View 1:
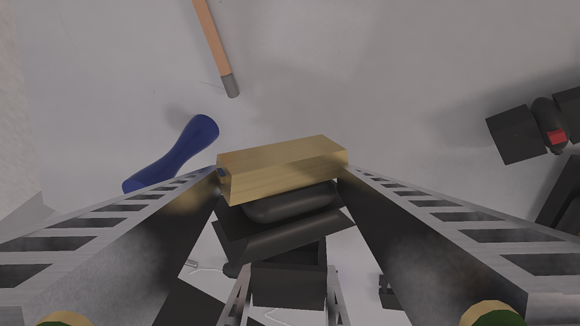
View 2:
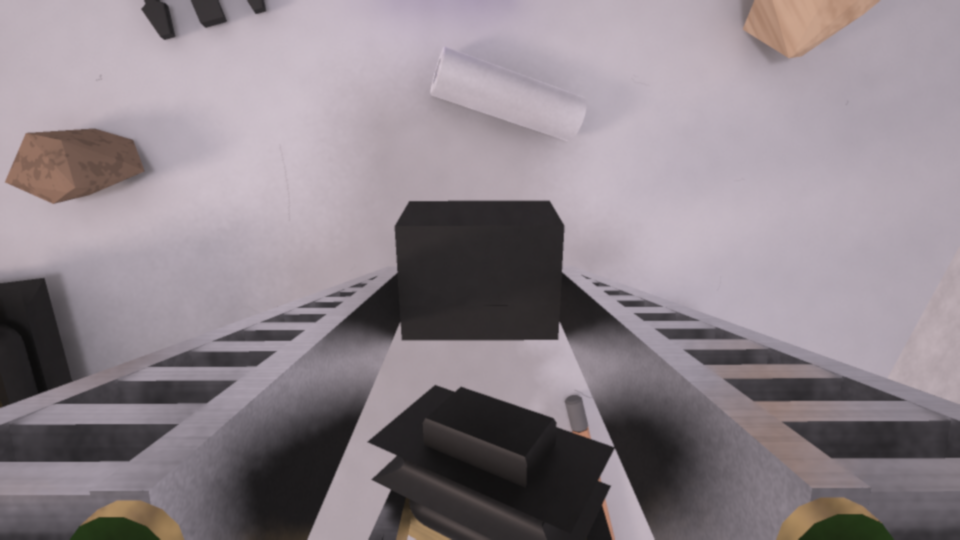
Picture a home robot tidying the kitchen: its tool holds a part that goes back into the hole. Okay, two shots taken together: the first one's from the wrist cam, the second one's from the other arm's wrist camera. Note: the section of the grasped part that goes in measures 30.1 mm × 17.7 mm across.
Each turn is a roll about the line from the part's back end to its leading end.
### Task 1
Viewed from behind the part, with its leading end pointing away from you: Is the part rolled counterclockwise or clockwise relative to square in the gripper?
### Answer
counterclockwise
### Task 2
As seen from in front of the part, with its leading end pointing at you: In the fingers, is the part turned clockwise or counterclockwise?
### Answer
clockwise
